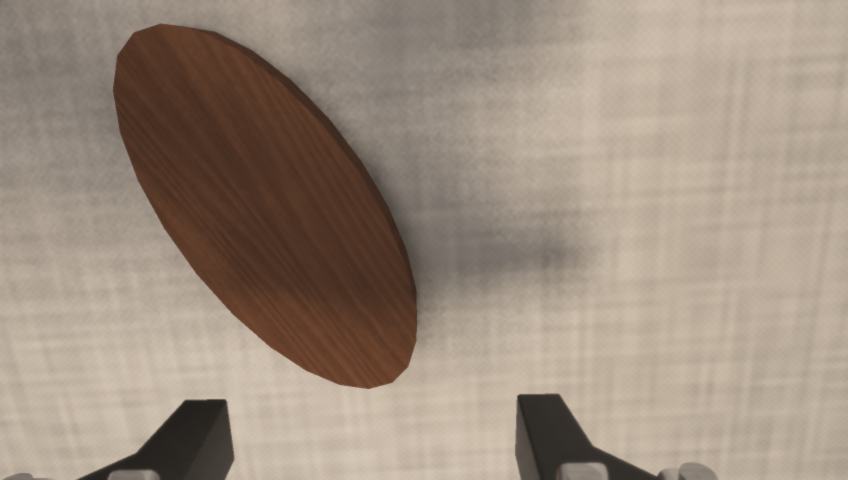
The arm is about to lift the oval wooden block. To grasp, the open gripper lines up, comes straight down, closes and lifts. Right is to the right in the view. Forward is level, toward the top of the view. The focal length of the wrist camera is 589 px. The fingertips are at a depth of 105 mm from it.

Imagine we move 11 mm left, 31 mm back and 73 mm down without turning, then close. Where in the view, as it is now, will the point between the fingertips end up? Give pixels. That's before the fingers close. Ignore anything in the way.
(359, 372)

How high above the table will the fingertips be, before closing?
8 mm

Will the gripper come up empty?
Yes

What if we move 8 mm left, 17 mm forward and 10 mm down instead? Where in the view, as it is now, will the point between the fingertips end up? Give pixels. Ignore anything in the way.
(332, 319)

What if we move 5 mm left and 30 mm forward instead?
(336, 268)
